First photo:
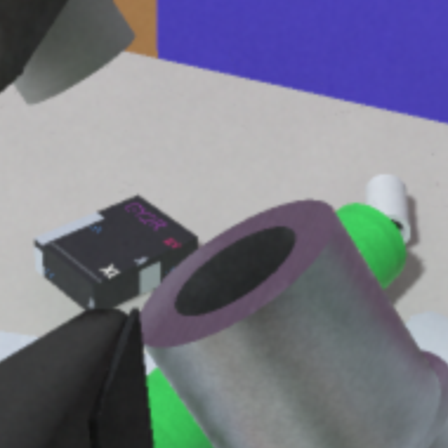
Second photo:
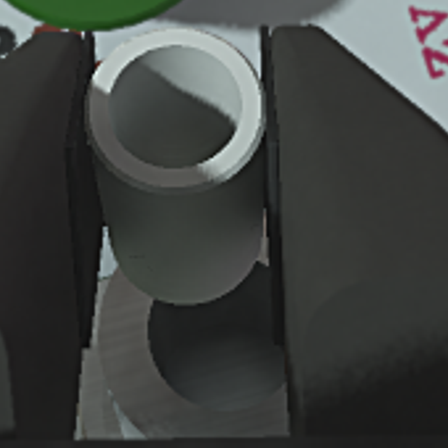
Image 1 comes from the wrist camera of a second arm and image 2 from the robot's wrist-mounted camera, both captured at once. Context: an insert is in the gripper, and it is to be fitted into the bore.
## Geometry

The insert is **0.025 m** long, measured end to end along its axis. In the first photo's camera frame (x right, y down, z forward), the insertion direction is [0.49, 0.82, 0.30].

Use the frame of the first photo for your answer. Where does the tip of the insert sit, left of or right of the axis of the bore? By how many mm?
Left, 2 mm
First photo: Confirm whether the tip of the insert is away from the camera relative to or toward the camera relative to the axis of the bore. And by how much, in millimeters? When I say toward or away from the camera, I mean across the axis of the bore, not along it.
Toward, 2 mm
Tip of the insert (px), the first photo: (81, 68)
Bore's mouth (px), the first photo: (235, 270)
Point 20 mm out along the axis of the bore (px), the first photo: (146, 134)
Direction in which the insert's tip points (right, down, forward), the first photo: [0.49, 0.82, 0.28]
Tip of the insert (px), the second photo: (185, 226)
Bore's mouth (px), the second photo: (224, 329)
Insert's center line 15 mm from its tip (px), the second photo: (179, 157)
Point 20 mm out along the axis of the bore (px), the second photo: (220, 265)
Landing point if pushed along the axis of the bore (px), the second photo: (198, 331)
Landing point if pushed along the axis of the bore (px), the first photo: (224, 284)
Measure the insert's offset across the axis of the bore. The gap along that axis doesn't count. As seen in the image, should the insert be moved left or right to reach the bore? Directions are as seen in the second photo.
Right
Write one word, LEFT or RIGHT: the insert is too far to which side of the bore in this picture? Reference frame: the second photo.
LEFT
